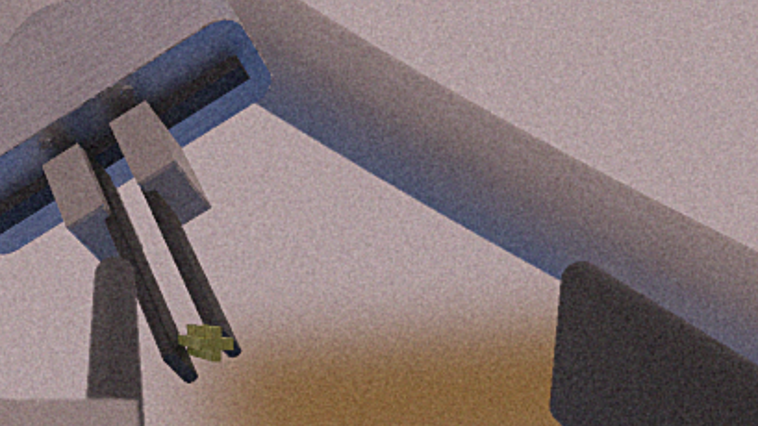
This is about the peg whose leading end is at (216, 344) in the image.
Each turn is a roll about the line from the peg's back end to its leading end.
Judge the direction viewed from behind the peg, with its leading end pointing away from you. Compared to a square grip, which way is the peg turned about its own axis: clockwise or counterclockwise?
Counterclockwise
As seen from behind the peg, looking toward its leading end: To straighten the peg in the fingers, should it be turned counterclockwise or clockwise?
Clockwise
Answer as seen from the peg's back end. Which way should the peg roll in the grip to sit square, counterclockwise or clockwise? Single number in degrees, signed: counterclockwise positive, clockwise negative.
-31.4
